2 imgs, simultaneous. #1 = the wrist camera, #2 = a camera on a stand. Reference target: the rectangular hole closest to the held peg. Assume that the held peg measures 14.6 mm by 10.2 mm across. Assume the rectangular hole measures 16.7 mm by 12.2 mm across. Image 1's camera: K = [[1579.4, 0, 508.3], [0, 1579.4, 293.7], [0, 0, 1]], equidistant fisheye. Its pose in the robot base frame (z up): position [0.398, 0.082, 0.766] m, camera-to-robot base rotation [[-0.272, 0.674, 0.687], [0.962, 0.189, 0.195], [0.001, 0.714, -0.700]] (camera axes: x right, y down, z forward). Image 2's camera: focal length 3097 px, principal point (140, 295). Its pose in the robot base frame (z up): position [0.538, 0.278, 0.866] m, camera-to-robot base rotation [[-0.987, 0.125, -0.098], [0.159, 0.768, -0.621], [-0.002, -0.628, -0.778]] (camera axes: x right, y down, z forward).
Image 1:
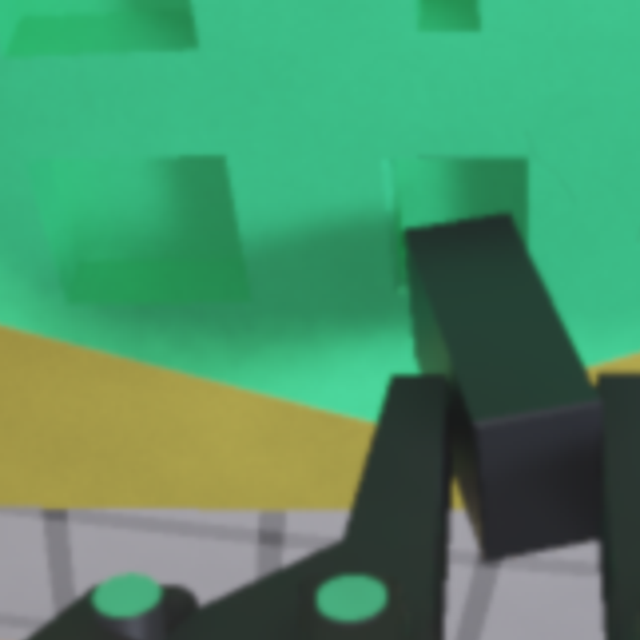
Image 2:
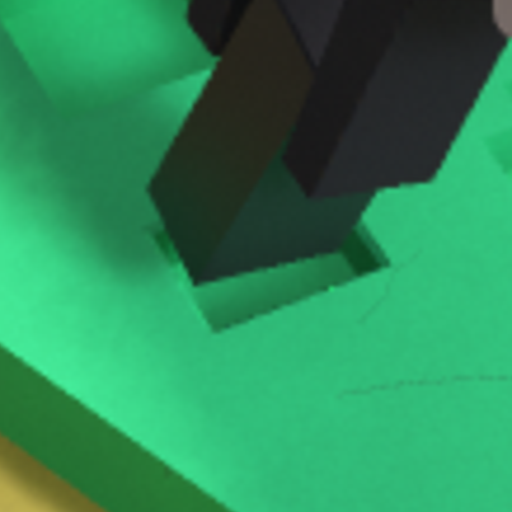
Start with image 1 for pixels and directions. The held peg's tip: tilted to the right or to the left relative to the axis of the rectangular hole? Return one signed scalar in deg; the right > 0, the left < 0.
-13

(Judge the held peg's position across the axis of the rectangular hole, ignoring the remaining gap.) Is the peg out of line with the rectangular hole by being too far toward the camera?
No

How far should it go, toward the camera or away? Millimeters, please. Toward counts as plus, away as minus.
+2.8 mm

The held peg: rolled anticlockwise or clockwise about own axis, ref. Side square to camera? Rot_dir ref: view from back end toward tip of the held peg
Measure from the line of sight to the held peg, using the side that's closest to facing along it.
clockwise

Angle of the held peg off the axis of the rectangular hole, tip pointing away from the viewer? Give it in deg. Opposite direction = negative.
14

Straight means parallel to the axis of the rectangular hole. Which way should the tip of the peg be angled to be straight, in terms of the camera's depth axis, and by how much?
Toward the camera, 14°
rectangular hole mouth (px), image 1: (458, 228)
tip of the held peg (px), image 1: (460, 284)
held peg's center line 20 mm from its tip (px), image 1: (508, 404)
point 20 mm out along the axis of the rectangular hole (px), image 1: (453, 385)
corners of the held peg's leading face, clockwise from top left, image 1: (402, 226), (508, 209), (515, 339), (413, 356)
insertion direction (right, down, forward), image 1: [0.00, -0.71, 0.70]
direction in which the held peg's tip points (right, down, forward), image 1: [-0.23, -0.52, 0.83]
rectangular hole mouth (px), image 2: (266, 246)
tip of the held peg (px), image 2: (240, 222)
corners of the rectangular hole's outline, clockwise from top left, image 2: (151, 230), (317, 168), (382, 262), (213, 327)
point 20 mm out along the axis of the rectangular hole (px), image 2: (273, 92)
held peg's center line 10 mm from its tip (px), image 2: (279, 160)
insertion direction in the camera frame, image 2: [0.00, 0.63, 0.78]
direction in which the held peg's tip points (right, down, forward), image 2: [-0.30, 0.51, 0.81]
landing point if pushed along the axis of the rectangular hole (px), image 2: (239, 257)
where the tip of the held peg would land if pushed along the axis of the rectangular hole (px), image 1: (461, 249)

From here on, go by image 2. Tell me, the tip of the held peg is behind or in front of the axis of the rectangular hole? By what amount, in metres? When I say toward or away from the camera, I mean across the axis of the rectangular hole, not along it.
0.0015 m in front

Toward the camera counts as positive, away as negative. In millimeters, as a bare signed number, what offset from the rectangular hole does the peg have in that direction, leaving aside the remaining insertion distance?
1.5
